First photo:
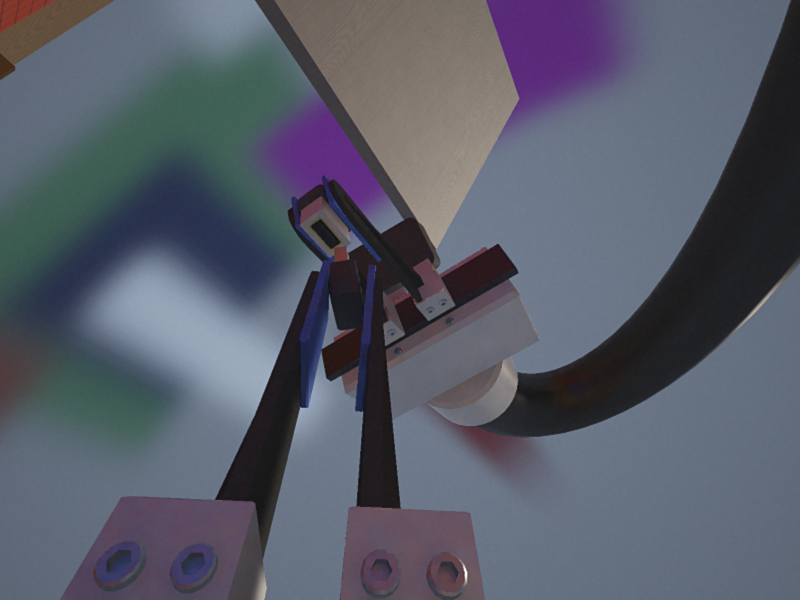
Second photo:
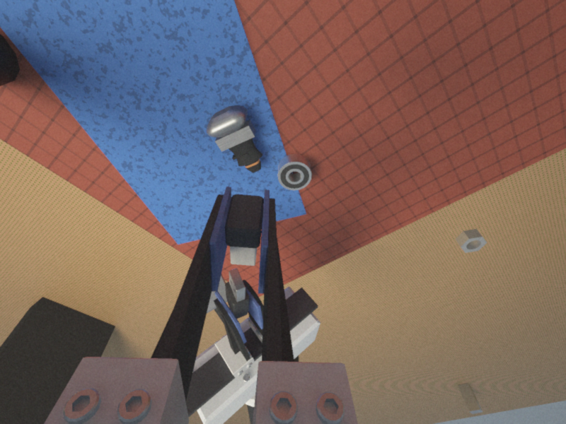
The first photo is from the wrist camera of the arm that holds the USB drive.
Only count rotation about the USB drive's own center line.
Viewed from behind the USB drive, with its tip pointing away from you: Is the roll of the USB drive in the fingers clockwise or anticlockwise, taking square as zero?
anticlockwise

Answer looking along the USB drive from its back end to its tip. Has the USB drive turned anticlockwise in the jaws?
yes

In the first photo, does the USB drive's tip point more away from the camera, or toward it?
away
